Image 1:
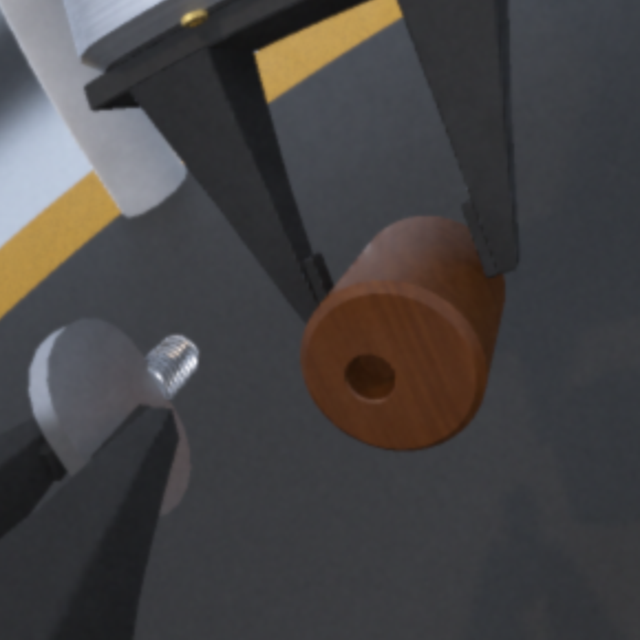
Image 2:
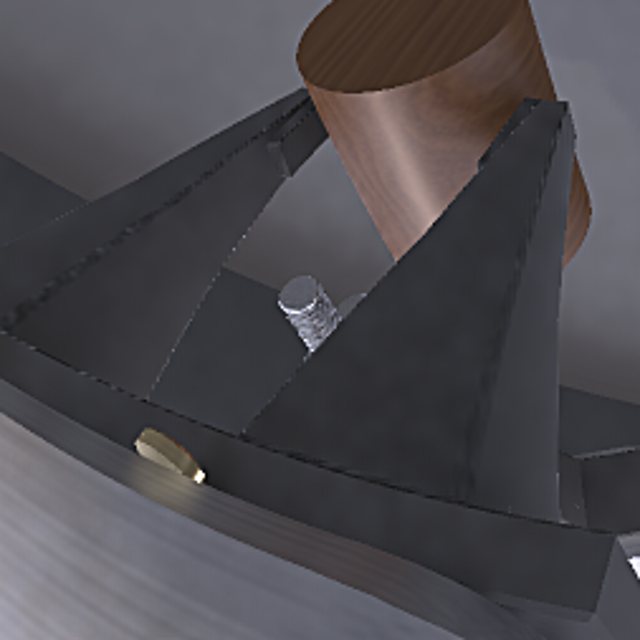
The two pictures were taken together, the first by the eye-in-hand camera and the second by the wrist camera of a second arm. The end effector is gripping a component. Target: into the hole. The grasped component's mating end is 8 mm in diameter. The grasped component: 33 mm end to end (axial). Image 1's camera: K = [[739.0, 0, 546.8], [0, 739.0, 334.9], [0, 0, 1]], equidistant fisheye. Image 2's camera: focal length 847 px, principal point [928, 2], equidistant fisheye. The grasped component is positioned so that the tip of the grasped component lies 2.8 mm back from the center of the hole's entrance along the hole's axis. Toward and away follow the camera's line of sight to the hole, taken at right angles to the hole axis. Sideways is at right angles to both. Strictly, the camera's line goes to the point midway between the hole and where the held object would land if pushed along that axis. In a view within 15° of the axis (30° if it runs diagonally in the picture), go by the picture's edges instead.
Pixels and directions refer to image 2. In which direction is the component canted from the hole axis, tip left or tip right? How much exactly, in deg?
2° right
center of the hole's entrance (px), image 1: [370, 379]
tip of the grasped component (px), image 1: [182, 355]
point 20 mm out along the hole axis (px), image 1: [336, 446]
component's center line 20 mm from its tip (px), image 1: [119, 414]
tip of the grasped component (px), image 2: [298, 292]
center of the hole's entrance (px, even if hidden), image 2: [476, 231]
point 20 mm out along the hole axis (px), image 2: [517, 313]
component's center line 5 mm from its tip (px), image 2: [312, 313]
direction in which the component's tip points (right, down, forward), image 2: [0.03, -0.85, -0.52]
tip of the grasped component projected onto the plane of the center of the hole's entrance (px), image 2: [290, 280]
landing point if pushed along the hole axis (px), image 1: [189, 348]
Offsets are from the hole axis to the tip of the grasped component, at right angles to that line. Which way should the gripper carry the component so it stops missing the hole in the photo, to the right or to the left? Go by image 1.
It should carry it to the right.
